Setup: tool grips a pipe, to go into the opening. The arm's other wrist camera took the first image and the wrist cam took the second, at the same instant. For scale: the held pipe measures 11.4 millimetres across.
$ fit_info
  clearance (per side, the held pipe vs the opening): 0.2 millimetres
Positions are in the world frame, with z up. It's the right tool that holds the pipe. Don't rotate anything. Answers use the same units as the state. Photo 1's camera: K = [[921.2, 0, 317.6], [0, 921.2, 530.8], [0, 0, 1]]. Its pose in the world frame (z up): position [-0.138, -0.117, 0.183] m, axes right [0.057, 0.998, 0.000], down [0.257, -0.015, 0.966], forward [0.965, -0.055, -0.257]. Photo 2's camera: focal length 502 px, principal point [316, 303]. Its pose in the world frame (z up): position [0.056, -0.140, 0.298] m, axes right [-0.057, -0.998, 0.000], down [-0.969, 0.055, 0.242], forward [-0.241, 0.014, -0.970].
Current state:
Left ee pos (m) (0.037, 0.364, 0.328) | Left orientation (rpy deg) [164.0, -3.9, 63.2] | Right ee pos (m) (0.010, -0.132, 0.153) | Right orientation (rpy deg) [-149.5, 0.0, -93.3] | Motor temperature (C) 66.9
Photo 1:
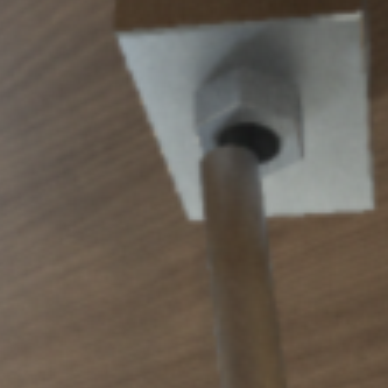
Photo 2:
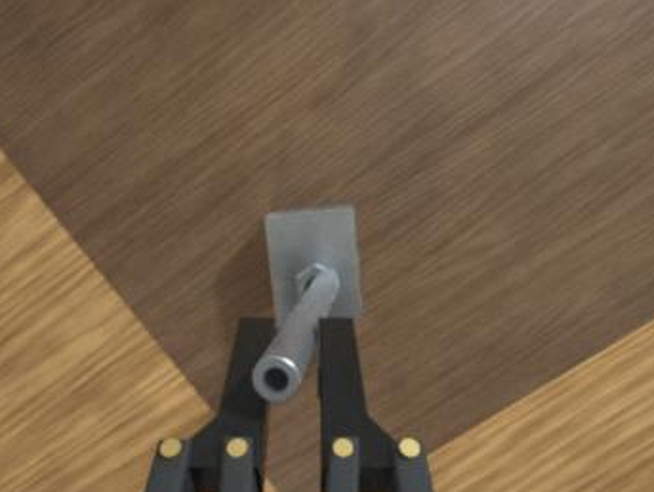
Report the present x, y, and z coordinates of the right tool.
(0.010, -0.132, 0.153)

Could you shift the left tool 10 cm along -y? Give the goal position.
(0.037, 0.264, 0.328)

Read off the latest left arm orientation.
[164.0, -3.9, 63.2]

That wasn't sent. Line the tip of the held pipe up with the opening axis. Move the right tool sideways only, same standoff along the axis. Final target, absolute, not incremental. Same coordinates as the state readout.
(0.007, -0.128, 0.153)
